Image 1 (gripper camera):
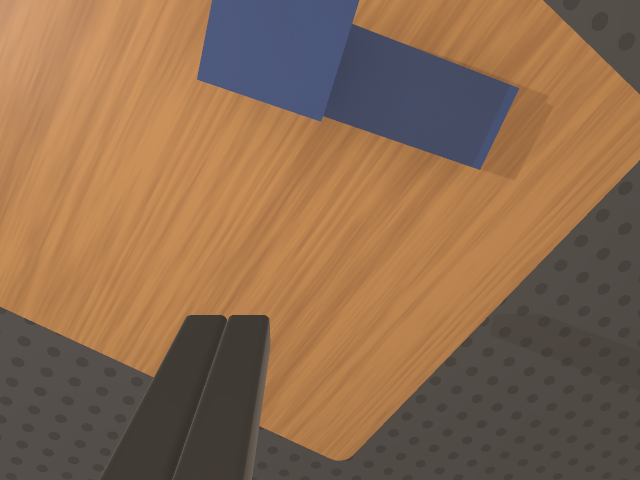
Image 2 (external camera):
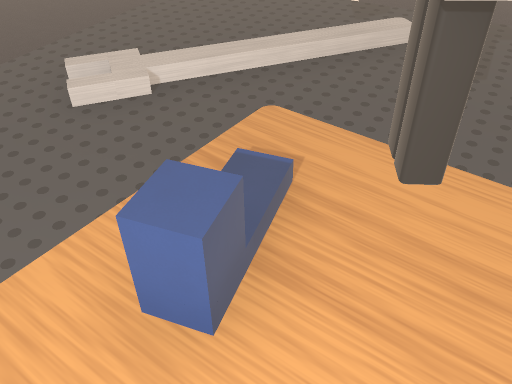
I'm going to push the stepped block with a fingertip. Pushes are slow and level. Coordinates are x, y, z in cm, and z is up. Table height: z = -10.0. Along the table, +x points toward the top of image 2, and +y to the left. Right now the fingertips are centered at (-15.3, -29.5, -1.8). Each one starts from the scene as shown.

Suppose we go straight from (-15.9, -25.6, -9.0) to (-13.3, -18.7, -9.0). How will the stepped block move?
It slides, and turns clockwise by about 55° (seen from above).

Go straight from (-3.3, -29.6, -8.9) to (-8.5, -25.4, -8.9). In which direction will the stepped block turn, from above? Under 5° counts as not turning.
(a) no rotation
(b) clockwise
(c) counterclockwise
c

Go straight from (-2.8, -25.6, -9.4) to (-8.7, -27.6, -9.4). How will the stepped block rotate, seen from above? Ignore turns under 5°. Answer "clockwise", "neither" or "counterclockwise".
clockwise

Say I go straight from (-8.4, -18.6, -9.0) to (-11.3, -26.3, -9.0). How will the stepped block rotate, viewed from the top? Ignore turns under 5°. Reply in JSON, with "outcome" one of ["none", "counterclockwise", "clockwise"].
{"outcome": "clockwise"}
